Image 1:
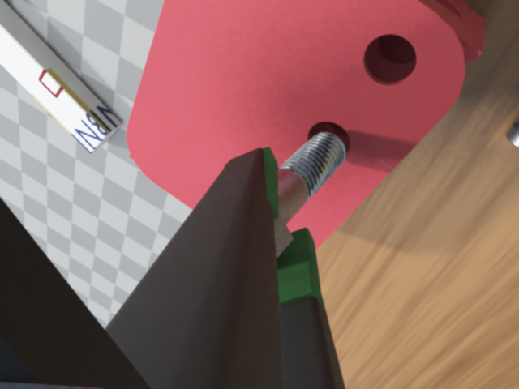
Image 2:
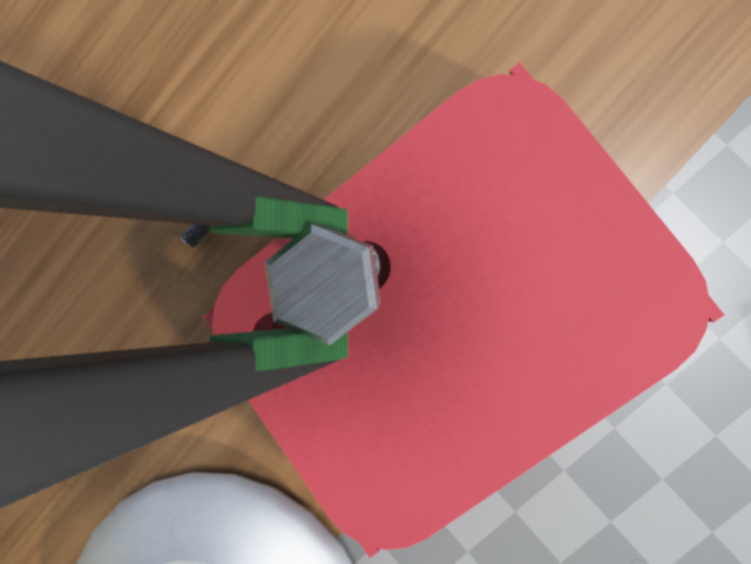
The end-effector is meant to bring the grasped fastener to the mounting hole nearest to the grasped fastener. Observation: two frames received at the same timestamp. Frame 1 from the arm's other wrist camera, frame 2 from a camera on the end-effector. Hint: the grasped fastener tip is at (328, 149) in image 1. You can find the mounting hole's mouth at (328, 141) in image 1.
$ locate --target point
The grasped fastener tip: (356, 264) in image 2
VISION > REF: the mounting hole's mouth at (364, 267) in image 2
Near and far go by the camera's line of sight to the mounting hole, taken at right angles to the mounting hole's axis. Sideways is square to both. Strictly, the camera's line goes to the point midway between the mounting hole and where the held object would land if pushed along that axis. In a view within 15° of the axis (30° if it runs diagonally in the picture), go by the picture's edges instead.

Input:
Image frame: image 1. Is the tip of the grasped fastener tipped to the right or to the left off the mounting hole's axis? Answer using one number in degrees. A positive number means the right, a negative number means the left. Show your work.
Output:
Tip at (328, 149)
20 mm back along its center line: (297, 180)
If it were straight, that would be at (306, 186)
The difference has a component of 11.0 px to the left
At about 3.75 px/mm, that's 11.0 / 3.75 = 2.9 mm
Its back end leans asin(2.9 / 20) = 8° that way, so its tip points to the right
Answer: 8
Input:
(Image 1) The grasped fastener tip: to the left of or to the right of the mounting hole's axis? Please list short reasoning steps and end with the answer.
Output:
Tip at (328, 149), mounting hole at (328, 141)
Gap along the axis ≈ 4.2 mm
Pushed straight in, it lands at (332, 142)
Its miss has a component of 4.0 px to the right
Scale that way ≈ 3.29 px/mm
Offset = 4.0 / 3.29 = 1.2 mm
Answer: right
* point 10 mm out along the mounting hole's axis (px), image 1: (318, 157)
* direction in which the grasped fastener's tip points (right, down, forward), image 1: [0.52, -0.49, 0.70]
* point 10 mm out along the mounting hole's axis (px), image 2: (355, 266)
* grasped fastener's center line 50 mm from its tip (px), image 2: (319, 285)
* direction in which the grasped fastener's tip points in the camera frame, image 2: [0.10, -0.10, 0.99]
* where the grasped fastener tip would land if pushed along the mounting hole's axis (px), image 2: (360, 264)
